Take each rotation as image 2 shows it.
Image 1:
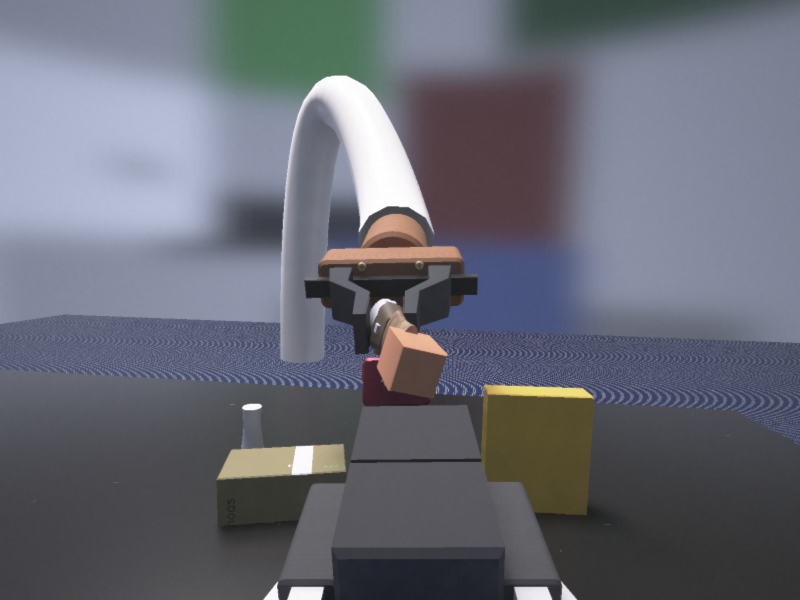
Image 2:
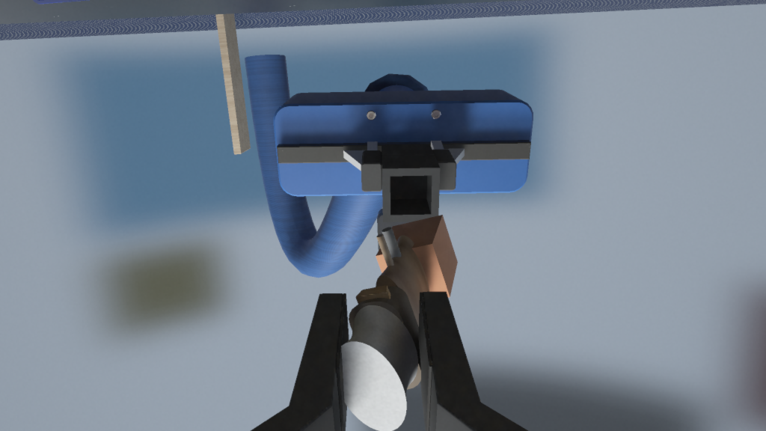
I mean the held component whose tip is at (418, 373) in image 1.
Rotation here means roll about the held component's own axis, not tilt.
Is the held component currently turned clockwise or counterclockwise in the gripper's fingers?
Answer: Counterclockwise
